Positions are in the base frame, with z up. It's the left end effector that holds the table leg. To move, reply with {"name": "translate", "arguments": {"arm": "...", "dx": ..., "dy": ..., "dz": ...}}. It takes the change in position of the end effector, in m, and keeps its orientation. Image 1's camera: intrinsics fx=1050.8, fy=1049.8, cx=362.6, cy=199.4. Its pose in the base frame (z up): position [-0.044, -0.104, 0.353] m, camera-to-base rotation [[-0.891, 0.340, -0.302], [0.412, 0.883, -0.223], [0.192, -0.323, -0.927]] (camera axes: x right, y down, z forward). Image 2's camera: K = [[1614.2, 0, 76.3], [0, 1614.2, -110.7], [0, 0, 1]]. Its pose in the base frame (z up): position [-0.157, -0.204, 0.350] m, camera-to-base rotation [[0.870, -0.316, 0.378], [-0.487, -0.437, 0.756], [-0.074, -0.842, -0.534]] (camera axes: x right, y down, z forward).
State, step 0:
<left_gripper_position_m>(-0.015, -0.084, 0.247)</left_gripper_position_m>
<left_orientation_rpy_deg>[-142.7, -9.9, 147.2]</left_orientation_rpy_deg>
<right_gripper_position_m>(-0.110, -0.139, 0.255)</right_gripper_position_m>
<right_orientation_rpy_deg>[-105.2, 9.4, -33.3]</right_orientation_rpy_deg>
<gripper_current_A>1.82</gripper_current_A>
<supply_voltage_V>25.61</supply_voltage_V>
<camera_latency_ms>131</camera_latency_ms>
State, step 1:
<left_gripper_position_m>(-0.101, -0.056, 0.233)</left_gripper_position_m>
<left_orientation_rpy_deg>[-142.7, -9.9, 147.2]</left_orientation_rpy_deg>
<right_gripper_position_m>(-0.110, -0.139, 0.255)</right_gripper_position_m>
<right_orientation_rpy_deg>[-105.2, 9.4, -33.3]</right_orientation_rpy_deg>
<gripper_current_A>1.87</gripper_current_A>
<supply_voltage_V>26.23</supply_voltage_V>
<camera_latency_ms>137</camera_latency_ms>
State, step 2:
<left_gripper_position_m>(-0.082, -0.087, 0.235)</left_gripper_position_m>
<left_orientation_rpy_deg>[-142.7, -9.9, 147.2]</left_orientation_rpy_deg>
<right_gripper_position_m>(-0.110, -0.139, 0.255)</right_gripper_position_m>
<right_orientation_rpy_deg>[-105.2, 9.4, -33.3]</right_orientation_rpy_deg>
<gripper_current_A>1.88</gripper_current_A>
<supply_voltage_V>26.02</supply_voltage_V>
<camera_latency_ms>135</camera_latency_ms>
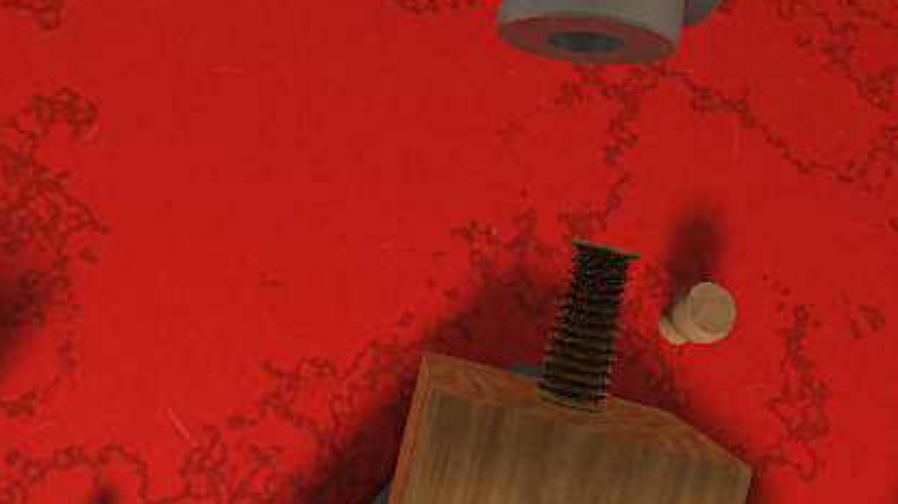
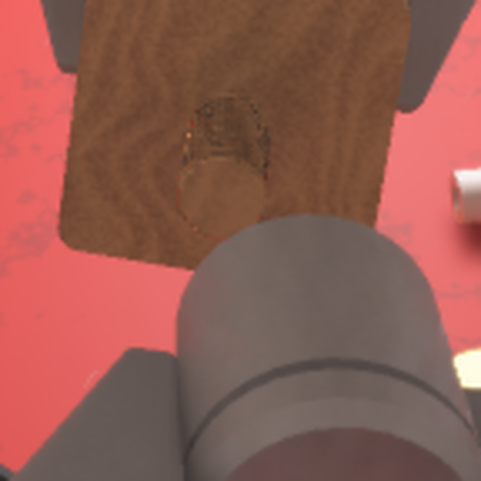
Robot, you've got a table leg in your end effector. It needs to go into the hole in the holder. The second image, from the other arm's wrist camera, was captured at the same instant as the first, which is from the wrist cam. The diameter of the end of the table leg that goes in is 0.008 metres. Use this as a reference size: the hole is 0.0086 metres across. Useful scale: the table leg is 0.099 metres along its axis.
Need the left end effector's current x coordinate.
-0.082
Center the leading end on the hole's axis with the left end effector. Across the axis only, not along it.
{"name": "translate", "arguments": {"arm": "left", "dx": 0.005, "dy": -0.003, "dz": 0.001}}
